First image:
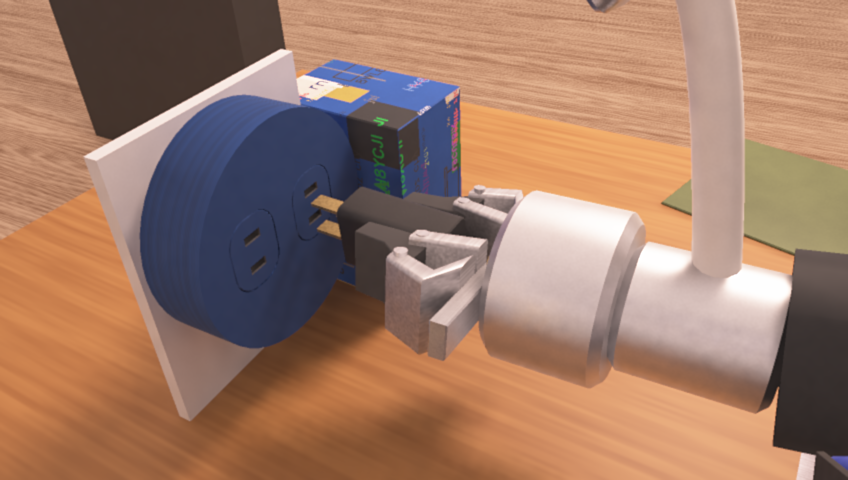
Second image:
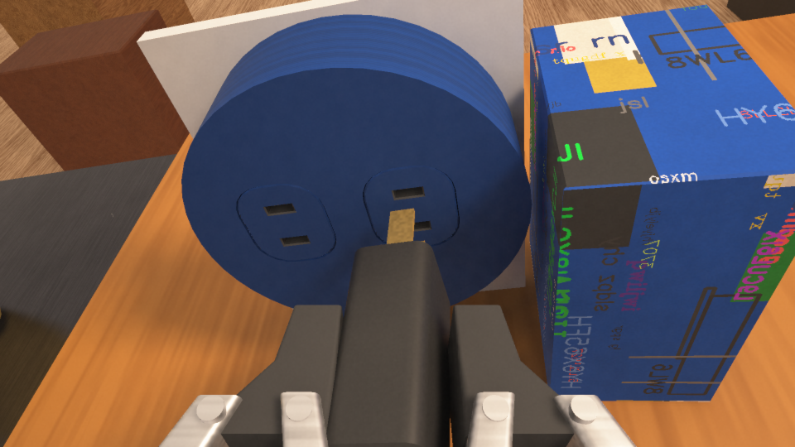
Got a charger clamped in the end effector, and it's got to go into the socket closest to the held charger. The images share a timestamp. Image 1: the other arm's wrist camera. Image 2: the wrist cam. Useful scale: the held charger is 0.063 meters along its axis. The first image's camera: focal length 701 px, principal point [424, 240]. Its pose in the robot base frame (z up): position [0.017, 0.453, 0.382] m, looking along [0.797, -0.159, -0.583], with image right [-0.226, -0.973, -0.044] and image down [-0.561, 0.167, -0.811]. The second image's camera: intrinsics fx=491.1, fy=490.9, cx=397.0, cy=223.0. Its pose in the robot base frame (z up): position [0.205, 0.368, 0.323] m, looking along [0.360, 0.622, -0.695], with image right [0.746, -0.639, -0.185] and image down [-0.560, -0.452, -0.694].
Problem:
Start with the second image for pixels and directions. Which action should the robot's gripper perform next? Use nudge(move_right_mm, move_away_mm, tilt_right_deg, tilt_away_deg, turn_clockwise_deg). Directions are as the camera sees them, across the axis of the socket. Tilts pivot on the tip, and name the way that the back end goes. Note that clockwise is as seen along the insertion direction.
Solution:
nudge(1.0, -3.1, 3, -1, 4)
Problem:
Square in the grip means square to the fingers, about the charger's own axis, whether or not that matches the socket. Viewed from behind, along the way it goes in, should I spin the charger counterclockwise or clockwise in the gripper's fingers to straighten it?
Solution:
clockwise
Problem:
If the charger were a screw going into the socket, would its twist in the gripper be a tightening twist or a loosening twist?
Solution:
It would be a loosening twist of 15 degrees.
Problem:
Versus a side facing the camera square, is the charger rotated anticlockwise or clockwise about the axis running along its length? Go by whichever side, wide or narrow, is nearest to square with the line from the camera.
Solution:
Anticlockwise
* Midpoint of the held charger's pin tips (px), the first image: [318, 213]
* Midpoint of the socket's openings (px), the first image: [313, 203]
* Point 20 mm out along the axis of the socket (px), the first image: [354, 214]
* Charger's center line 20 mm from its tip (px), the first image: [359, 226]
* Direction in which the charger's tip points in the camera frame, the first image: [-0.85, -0.28, 0.45]
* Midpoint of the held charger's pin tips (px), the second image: [408, 227]
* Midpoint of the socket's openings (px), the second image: [412, 210]
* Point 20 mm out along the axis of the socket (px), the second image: [412, 267]
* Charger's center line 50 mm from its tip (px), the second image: [394, 408]
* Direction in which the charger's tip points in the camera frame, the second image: [0.07, -0.72, 0.69]
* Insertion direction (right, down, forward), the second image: [0.02, -0.71, 0.70]
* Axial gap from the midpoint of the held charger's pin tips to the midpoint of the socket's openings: 3 mm
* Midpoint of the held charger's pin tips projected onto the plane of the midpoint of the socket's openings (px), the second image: [408, 218]
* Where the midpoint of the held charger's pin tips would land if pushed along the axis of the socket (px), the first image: [311, 211]
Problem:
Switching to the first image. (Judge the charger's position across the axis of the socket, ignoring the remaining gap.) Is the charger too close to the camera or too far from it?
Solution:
Too far
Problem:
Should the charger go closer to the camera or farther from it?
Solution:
Closer
